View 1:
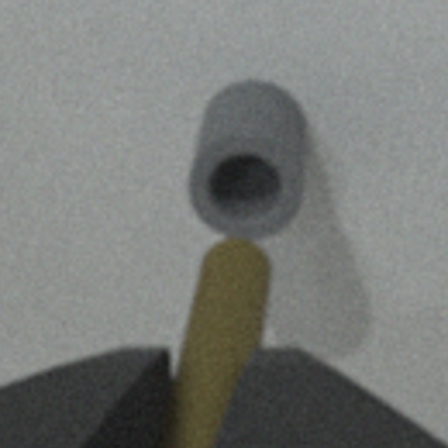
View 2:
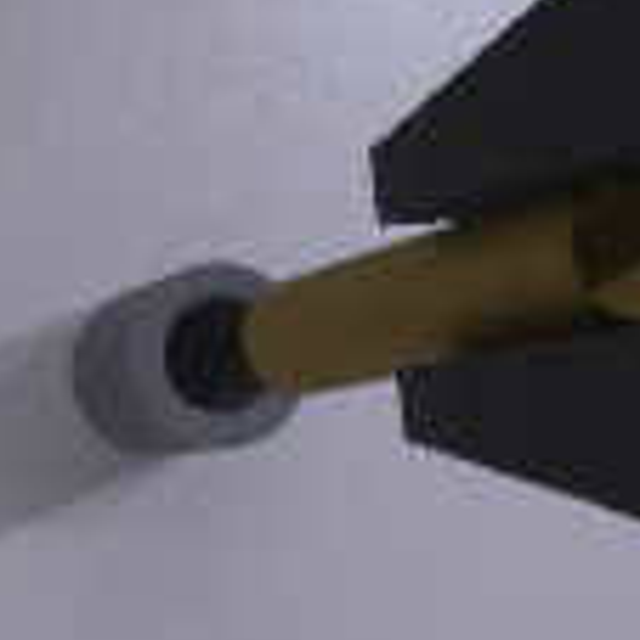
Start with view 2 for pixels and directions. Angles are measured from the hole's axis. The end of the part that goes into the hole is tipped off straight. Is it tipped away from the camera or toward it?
toward

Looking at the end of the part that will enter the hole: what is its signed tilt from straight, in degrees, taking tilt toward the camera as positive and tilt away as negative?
3°

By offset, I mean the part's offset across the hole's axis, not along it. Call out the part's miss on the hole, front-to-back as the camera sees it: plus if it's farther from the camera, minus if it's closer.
-0.7 mm

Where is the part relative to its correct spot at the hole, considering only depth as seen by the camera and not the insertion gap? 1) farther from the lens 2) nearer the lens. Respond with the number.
2

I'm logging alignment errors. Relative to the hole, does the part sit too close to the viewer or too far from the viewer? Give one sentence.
It sits too close to the viewer.
